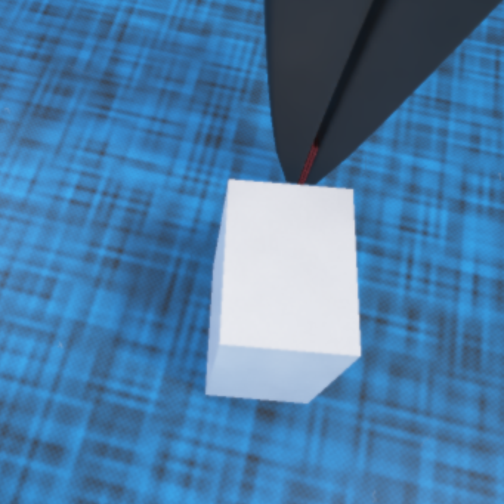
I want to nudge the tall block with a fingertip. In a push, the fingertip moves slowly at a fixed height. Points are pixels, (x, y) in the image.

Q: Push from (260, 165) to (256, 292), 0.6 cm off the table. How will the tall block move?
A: It slides along with almost no turn.
